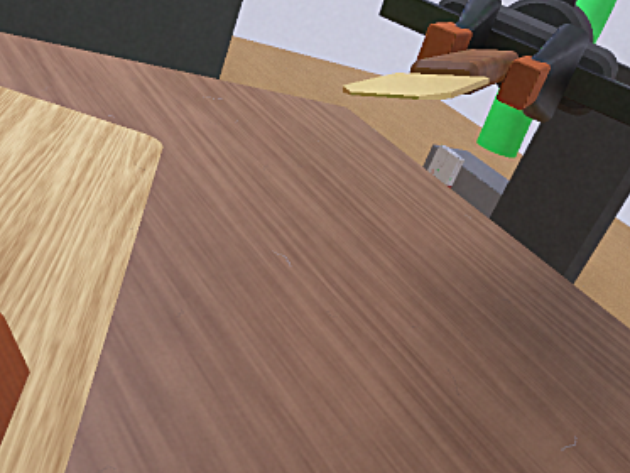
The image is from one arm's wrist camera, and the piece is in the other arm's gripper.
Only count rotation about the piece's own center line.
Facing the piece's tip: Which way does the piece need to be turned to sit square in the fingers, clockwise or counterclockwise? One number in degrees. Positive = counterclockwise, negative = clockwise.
-19.7
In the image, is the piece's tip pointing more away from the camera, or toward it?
Toward
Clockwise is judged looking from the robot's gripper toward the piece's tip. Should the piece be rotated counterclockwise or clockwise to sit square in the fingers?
Counterclockwise
